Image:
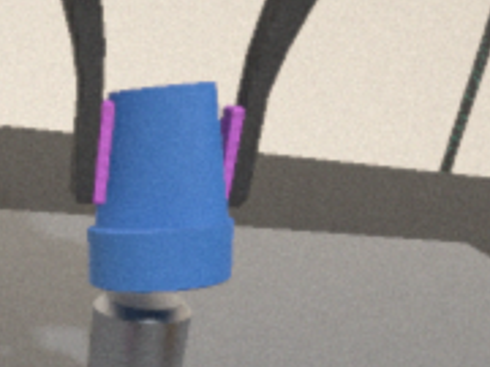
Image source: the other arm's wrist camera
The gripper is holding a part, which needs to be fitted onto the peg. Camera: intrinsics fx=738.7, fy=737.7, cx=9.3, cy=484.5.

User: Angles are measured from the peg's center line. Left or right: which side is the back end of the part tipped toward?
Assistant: Left
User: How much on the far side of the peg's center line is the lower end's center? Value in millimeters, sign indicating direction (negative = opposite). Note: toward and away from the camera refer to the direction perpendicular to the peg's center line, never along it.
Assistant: -1
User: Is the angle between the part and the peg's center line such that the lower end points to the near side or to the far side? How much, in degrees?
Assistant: near side, 5 degrees
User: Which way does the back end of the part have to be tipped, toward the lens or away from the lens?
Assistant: Toward the lens
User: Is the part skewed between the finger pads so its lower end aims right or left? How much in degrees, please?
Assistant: right, 6 degrees
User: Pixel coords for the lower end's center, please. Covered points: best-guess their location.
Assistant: (158, 279)
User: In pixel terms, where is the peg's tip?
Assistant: (143, 297)
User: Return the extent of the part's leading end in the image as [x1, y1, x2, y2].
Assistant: [89, 267, 231, 293]
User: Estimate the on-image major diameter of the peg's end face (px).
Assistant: 78 px
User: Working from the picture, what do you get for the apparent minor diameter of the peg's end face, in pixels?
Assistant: 22 px
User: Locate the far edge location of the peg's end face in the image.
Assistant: (145, 286)
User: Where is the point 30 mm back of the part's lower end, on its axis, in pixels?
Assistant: (160, 98)
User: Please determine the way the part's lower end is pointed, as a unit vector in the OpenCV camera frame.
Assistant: [0.07, 0.90, 0.42]
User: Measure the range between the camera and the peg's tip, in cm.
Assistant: 14.8 cm
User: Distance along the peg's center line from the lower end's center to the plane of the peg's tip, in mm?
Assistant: 4 mm
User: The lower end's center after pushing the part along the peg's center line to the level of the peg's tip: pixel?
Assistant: (155, 300)
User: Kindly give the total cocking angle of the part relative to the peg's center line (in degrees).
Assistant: 9 degrees
